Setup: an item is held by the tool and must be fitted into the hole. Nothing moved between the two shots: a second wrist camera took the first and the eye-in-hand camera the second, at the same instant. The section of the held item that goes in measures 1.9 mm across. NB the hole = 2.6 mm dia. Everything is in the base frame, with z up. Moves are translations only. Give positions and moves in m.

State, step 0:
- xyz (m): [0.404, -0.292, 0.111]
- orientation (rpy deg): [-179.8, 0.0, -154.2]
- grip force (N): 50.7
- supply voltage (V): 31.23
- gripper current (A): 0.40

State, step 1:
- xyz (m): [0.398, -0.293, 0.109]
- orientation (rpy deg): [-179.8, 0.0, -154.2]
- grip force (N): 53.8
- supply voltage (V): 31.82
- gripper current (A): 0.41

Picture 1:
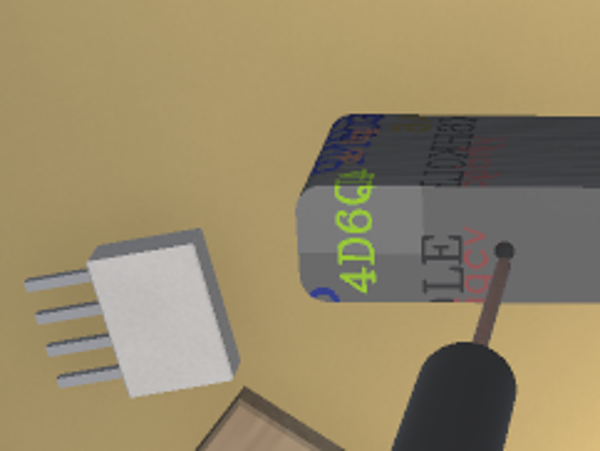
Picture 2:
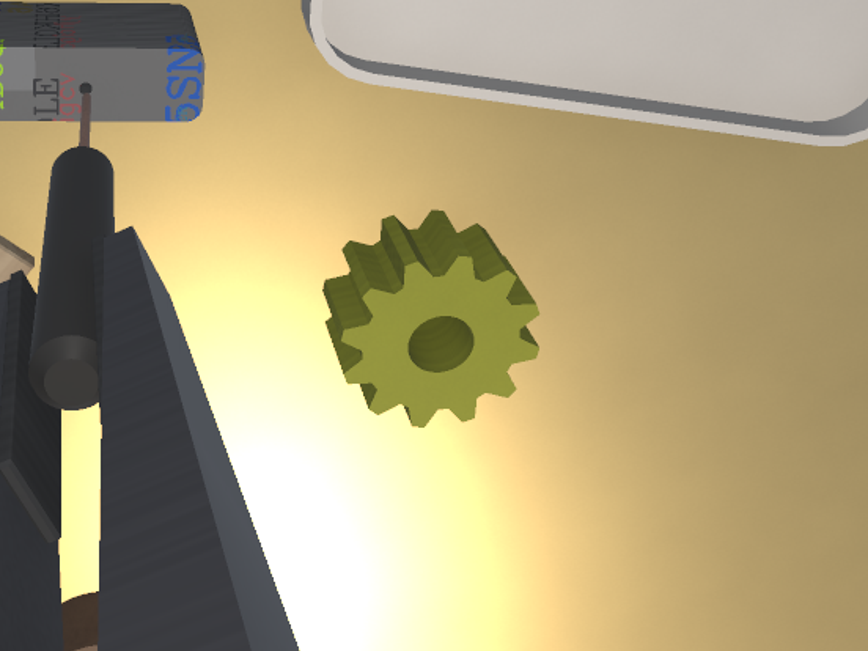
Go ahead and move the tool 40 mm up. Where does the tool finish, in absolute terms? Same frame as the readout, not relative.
[0.398, -0.293, 0.149]
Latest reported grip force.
53.8 N
